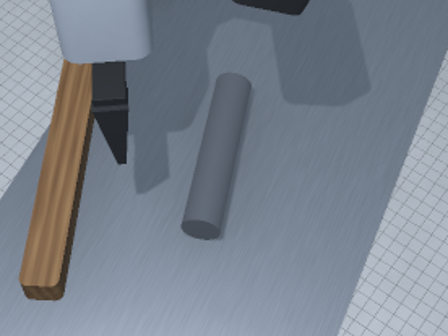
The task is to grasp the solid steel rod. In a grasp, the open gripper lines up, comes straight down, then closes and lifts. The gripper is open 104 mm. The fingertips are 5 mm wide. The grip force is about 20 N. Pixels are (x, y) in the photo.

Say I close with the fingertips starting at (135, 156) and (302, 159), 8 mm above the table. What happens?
It's held firmly, and lifts cleanly.
